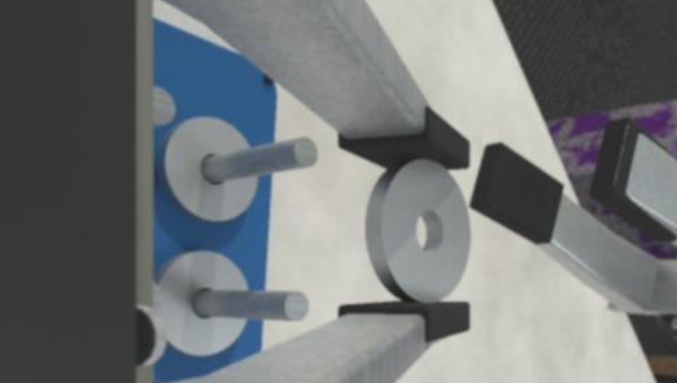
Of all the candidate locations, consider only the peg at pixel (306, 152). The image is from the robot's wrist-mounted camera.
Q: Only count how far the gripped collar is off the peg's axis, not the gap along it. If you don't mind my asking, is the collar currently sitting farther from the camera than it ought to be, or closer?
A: closer

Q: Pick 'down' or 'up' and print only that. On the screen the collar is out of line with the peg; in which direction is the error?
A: down

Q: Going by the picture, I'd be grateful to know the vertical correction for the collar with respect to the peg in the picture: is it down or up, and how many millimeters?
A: Up, 24.9 mm

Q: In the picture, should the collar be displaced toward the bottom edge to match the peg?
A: No
